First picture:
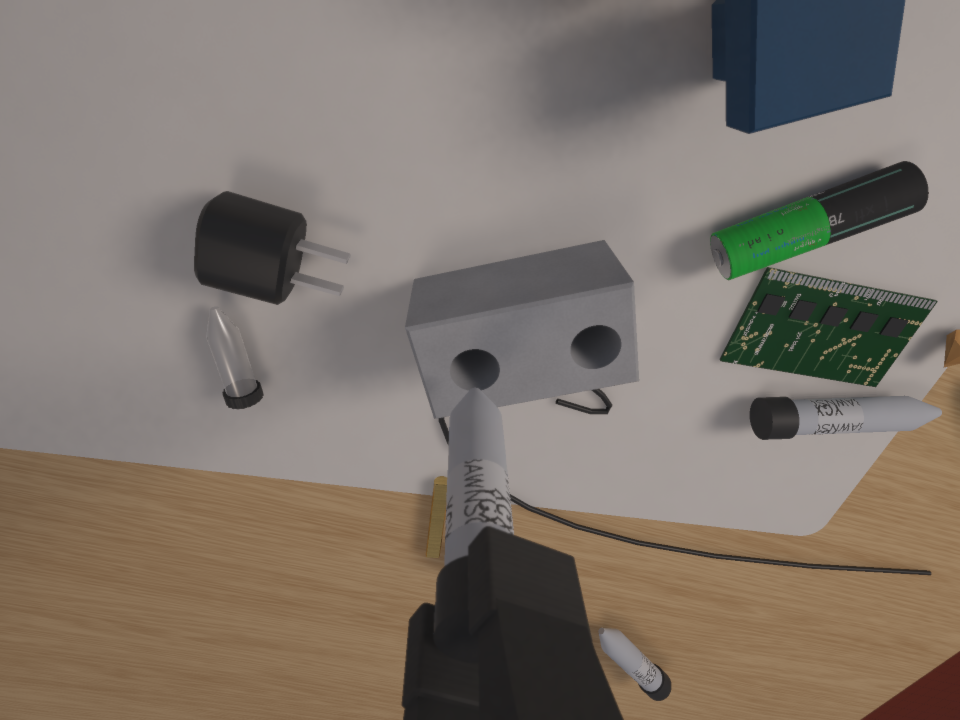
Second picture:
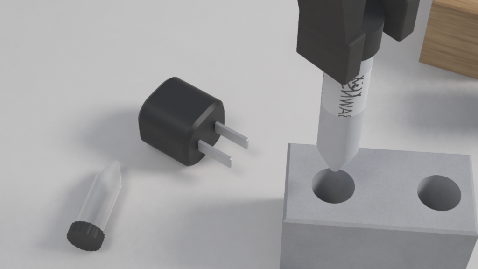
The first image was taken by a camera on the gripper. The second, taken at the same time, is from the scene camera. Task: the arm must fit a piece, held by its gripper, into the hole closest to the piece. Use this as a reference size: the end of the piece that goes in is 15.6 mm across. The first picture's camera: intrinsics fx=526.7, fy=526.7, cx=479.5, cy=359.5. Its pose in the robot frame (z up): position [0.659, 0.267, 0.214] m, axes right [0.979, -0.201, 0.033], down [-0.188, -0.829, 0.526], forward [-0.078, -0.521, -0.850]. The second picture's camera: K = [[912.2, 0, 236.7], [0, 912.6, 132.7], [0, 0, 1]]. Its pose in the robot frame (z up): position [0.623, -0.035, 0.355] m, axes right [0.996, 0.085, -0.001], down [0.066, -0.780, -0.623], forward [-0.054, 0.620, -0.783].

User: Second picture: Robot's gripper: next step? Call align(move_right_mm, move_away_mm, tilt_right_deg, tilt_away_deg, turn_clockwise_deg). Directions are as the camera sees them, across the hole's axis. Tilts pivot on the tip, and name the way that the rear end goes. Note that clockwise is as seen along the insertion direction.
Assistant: align(0.3, 0.4, 0, 0, 0)
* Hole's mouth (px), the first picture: (474, 370)
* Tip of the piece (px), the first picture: (474, 392)
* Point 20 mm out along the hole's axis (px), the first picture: (476, 406)
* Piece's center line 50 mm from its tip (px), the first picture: (478, 514)
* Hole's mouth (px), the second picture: (333, 185)
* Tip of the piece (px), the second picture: (334, 167)
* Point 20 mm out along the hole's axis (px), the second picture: (337, 154)
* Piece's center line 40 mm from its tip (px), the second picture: (343, 98)
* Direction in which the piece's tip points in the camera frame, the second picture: [0.01, 0.62, 0.78]
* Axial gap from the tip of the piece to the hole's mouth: 12 mm
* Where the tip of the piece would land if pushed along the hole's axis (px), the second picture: (332, 186)
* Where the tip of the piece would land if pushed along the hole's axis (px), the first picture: (474, 371)
